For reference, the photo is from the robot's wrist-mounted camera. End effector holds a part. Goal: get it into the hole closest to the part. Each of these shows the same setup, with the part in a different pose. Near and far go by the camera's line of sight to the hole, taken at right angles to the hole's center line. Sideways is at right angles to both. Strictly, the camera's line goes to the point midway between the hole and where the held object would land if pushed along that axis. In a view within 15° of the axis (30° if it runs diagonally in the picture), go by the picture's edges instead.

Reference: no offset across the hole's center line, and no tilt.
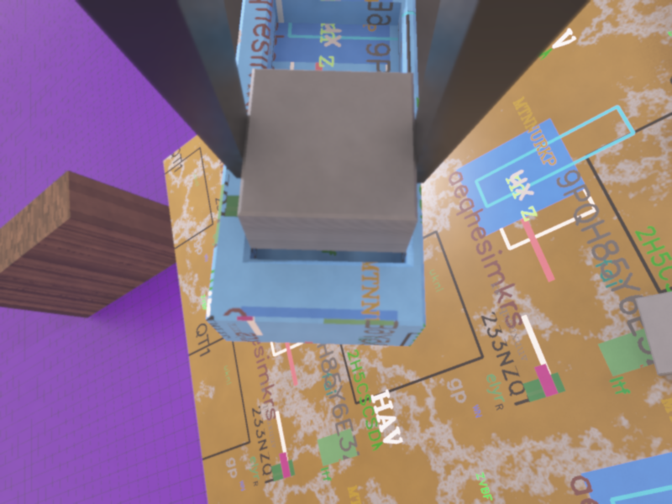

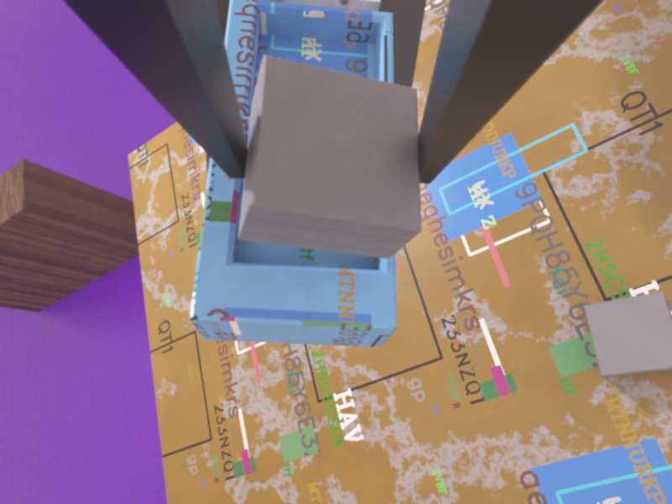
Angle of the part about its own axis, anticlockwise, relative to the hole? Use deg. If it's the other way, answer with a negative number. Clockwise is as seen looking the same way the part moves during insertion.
0.0
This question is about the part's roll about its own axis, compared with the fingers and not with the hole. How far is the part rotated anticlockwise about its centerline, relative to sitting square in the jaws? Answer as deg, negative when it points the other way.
0.0
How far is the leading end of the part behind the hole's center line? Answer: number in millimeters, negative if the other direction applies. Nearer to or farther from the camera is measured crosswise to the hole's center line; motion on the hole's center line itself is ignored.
-1.6
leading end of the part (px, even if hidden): x=318, y=181
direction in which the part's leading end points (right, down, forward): [-0.28, 0.33, 0.90]

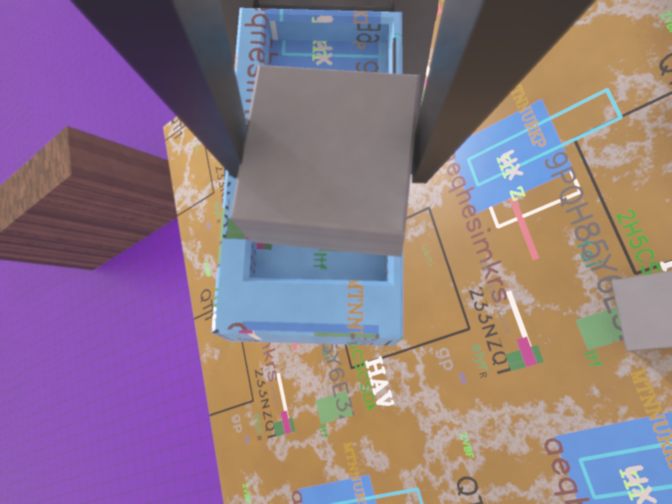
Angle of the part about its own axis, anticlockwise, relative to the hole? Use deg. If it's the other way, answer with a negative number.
-5.6
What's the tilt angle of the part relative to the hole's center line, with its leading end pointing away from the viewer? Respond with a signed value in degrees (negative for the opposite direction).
-0.3
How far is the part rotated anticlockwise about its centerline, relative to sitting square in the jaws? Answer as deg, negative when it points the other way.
-5.6
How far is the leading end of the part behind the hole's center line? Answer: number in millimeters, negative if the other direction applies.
2.8
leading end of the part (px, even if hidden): x=334, y=179
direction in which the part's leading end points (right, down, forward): [0.08, 0.25, 0.96]

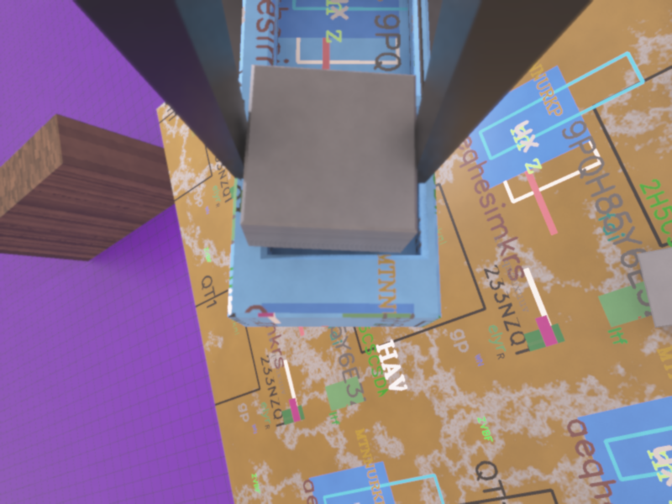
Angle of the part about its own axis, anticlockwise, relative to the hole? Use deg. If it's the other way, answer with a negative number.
-1.5
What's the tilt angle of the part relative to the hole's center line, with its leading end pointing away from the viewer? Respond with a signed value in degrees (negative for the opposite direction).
-0.2
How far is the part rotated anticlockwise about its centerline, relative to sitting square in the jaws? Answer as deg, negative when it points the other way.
0.0
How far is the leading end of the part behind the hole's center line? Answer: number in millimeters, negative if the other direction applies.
-0.8
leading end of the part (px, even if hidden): x=327, y=178
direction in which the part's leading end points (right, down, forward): [-0.07, 0.23, 0.97]

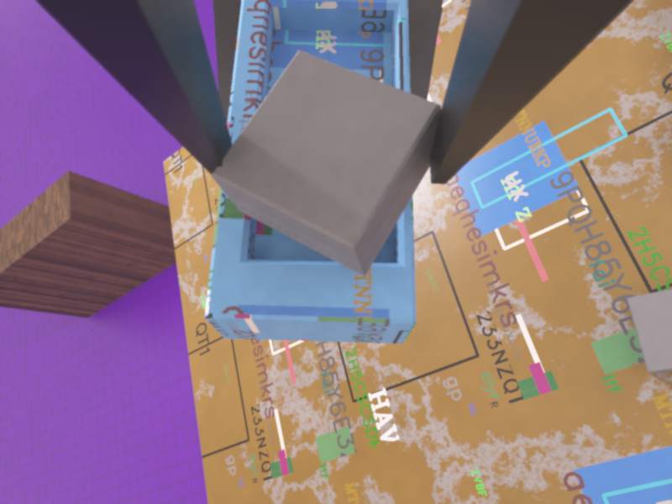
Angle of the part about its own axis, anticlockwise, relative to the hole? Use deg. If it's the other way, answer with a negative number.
-29.7
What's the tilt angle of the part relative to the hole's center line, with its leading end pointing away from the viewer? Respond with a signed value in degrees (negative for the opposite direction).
0.3
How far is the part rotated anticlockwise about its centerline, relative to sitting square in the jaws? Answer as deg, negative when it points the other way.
-29.6
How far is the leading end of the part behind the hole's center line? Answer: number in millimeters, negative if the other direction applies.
-2.2
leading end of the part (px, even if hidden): x=338, y=182
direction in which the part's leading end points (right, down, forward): [0.16, 0.34, 0.93]

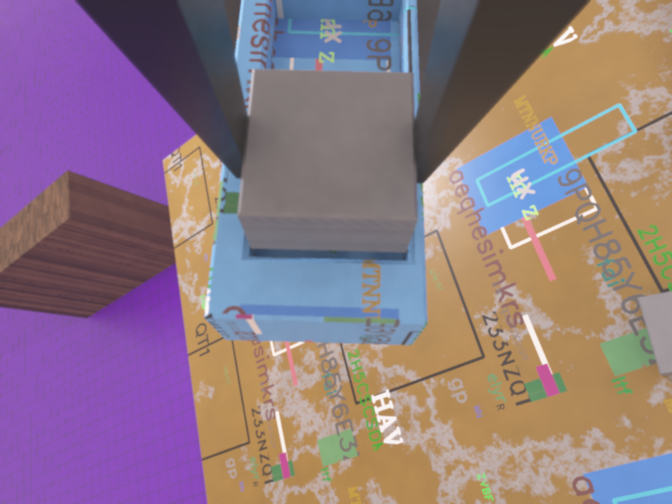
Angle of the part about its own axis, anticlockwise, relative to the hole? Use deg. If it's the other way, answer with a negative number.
0.0
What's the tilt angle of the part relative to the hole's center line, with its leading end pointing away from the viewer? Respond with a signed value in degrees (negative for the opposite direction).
-0.1
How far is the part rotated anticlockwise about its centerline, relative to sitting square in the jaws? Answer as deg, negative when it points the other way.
0.0
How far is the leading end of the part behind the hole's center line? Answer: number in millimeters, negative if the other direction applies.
0.0
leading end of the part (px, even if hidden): x=330, y=182
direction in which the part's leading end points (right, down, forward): [0.00, 0.35, 0.94]

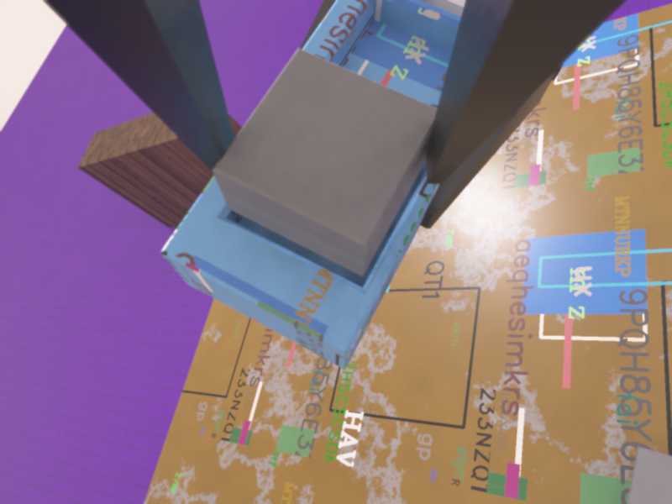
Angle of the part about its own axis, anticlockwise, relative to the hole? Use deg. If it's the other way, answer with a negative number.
0.0
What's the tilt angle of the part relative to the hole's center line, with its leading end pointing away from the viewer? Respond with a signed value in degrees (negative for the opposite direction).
-0.2
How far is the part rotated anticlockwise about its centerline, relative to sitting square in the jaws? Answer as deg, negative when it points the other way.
-26.6
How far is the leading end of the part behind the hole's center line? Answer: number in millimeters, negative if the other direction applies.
0.3
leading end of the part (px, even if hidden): x=330, y=182
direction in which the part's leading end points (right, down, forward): [0.00, 0.35, 0.94]

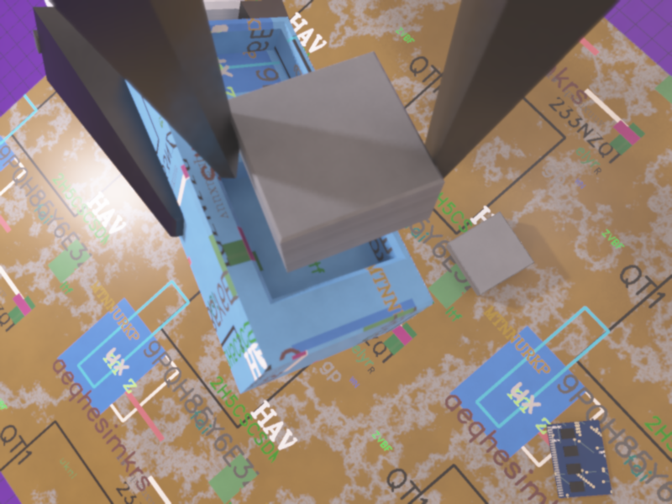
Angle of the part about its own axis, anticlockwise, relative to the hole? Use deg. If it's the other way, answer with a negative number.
-2.9
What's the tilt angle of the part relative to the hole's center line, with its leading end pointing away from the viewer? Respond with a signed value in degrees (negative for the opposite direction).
14.9
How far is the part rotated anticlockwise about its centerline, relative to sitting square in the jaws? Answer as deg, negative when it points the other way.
23.9
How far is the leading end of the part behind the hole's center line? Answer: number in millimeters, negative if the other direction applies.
3.1
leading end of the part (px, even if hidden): x=330, y=182
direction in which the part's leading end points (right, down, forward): [-0.01, 0.35, 0.94]
